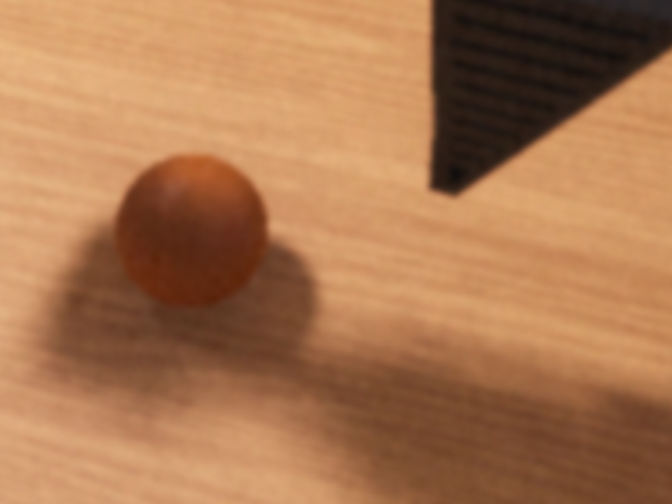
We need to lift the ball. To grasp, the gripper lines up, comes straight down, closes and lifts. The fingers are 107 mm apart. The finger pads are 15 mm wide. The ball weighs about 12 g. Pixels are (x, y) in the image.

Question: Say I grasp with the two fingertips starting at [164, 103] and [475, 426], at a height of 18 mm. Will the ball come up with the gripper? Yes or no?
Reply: No
